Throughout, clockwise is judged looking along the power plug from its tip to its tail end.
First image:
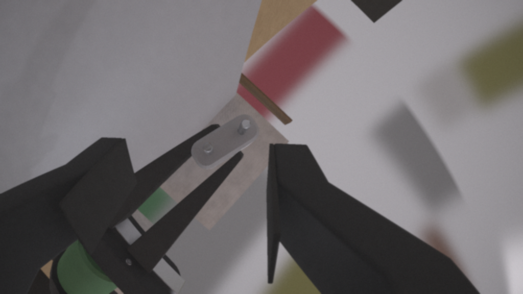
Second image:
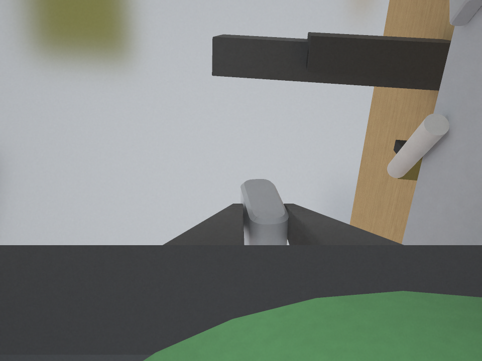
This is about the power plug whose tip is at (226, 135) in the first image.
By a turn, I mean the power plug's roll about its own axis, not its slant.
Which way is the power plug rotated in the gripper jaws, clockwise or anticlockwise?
Clockwise

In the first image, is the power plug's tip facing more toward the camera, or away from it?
Toward
